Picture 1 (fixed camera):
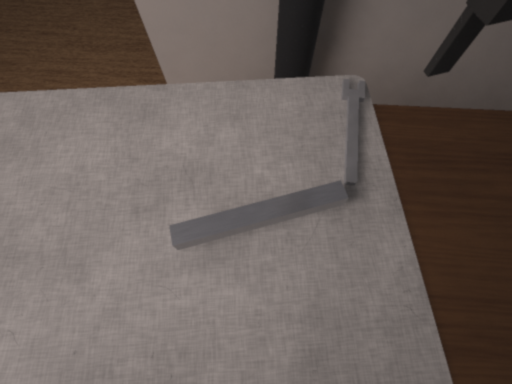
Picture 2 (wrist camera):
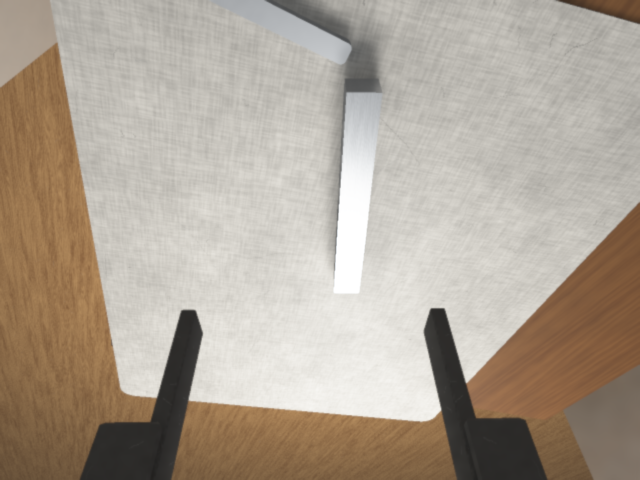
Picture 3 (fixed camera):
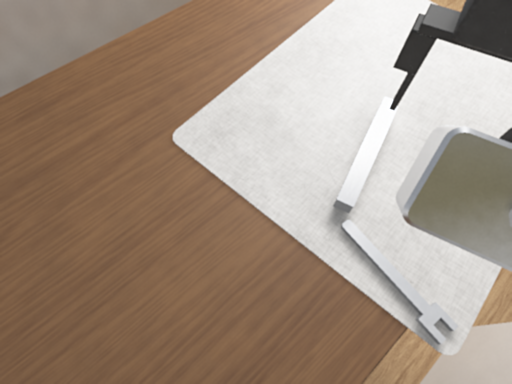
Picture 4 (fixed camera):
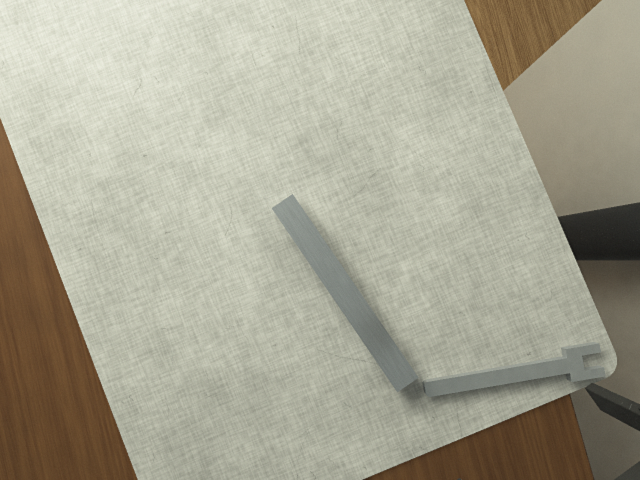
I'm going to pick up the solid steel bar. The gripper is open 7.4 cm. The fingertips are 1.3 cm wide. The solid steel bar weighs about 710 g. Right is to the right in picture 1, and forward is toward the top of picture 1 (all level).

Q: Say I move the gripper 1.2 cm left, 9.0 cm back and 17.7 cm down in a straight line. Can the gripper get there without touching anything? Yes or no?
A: No
